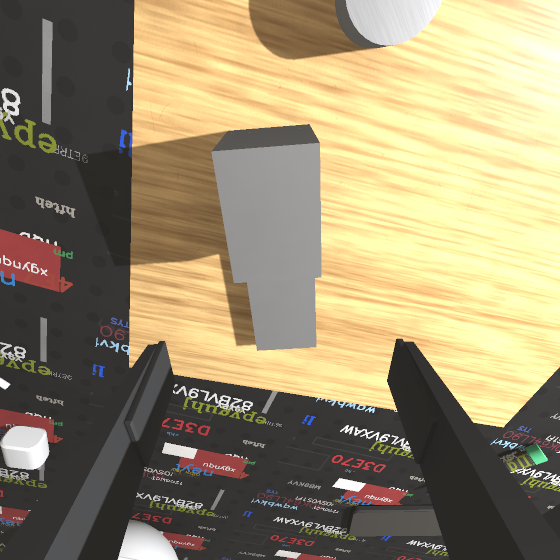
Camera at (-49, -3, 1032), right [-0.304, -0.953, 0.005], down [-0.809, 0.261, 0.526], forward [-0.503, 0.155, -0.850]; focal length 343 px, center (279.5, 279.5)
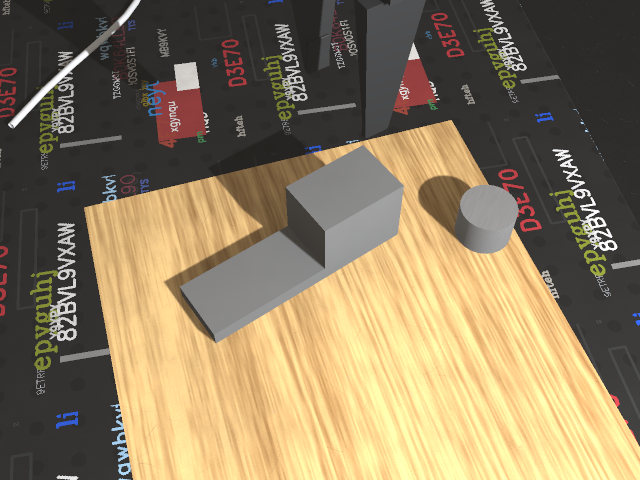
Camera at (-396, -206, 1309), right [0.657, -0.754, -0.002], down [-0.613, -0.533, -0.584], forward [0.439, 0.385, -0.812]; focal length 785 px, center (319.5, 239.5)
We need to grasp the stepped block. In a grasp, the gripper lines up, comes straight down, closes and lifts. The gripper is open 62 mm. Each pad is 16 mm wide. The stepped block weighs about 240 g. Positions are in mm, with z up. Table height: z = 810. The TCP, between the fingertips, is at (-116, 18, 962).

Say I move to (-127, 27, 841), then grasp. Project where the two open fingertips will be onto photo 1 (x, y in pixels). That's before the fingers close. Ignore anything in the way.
(219, 232) and (322, 231)

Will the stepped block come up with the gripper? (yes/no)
yes
